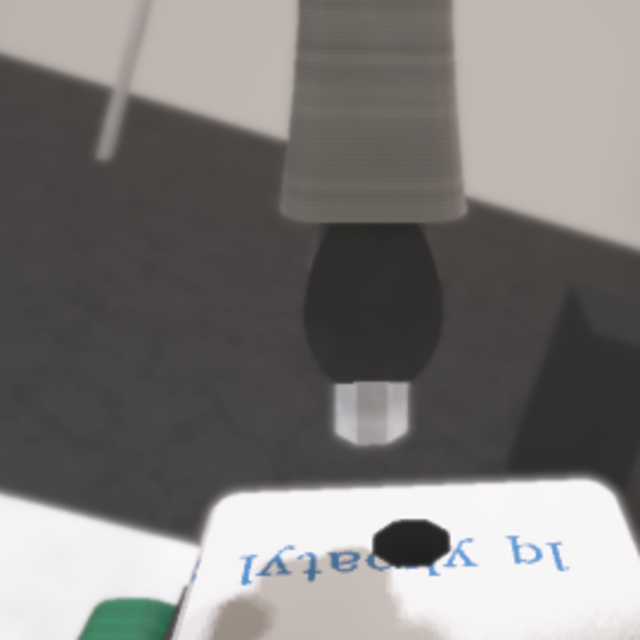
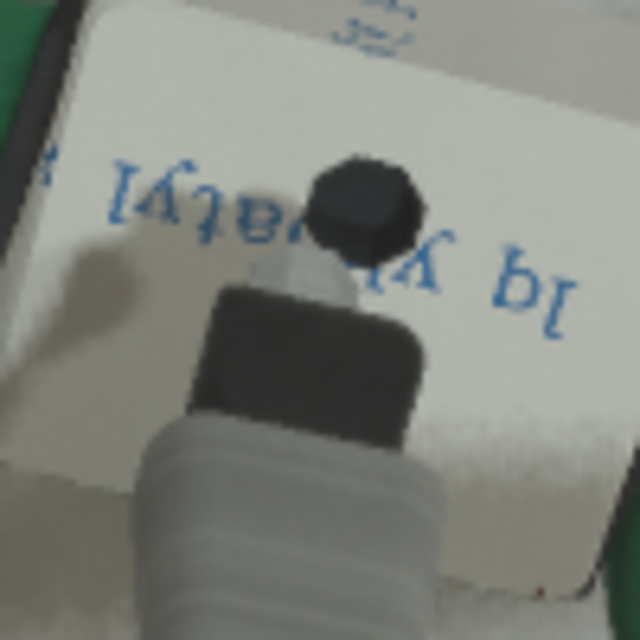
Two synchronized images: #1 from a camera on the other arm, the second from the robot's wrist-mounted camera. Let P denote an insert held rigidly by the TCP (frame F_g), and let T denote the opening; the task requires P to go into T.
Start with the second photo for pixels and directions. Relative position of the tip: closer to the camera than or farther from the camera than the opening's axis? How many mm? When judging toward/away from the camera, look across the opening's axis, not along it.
Closer, 0.5 mm
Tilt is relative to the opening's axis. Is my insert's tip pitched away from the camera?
No.
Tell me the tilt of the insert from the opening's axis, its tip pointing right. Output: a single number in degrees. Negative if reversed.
-1
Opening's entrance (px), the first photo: [411, 542]
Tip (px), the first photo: [371, 426]
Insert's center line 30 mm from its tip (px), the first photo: [375, 29]
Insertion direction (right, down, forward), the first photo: [0.00, 0.97, 0.24]
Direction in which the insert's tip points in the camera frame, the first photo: [-0.03, 0.96, 0.28]
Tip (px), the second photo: [300, 292]
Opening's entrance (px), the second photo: [364, 213]
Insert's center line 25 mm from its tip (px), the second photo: [284, 621]
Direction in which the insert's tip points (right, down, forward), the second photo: [-0.01, -0.30, 0.95]
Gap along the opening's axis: 10.3 mm
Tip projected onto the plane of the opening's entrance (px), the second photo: [309, 200]
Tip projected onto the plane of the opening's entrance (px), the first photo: [374, 545]
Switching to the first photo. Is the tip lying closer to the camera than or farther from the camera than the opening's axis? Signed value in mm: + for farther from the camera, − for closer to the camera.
-0.1
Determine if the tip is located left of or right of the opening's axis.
Left
